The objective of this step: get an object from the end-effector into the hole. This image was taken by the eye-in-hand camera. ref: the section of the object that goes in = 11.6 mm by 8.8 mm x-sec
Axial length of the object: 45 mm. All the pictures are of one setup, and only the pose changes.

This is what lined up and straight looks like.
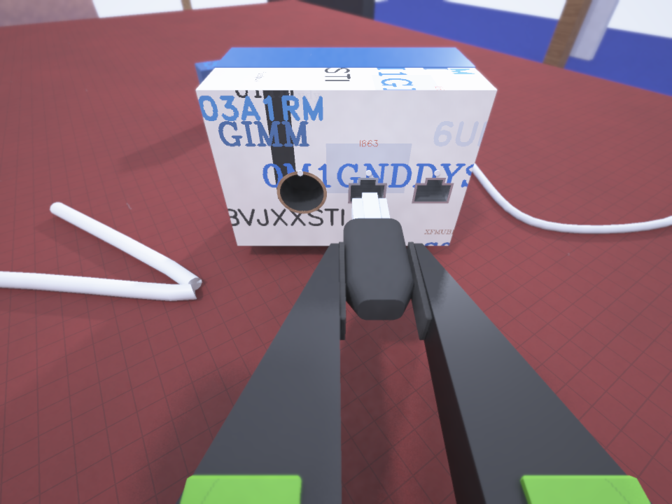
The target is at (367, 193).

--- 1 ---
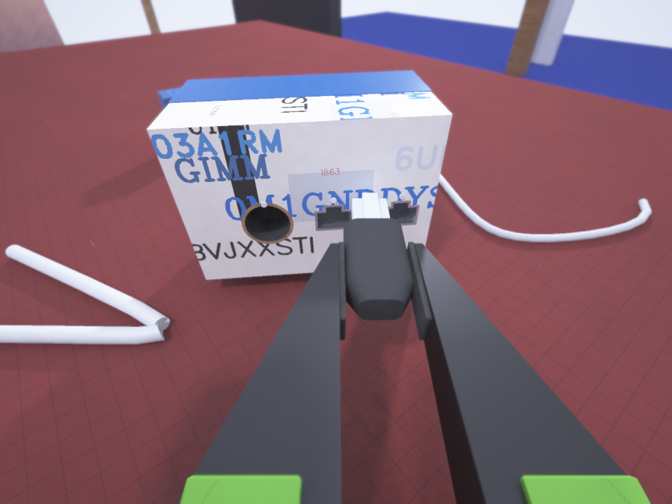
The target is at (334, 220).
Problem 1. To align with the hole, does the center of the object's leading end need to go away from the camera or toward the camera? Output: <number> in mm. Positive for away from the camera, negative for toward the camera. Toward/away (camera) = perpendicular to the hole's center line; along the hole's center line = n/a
3.8

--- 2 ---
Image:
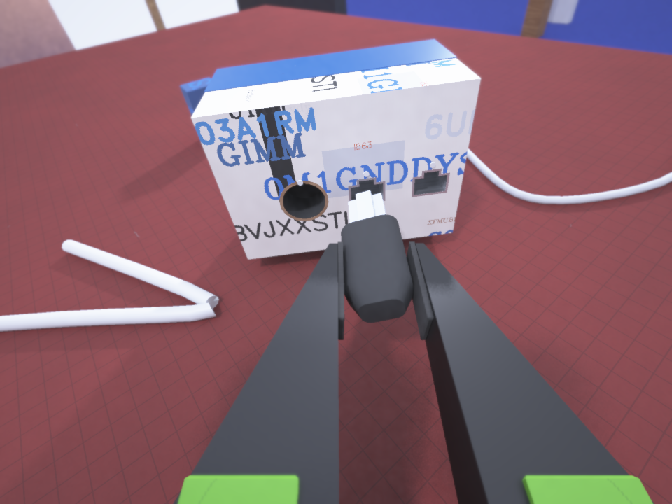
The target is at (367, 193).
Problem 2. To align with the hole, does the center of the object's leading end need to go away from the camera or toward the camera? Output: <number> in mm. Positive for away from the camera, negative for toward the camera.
3.0

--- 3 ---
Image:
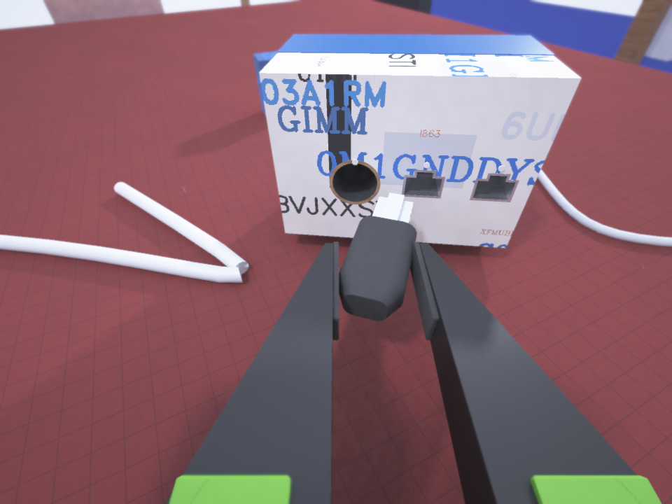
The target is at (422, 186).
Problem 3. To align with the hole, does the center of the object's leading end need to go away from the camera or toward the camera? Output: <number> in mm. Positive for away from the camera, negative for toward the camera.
-2.6

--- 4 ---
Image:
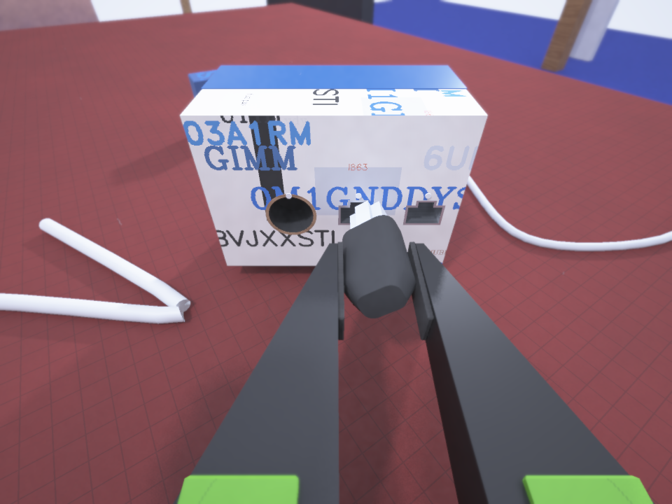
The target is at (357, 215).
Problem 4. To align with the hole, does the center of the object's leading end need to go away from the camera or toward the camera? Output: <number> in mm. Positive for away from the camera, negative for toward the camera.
0.3

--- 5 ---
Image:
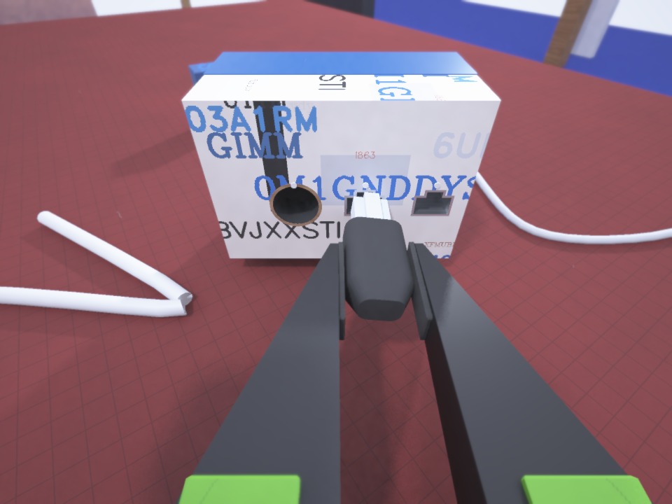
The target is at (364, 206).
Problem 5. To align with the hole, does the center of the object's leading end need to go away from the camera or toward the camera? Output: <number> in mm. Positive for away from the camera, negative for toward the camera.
0.1
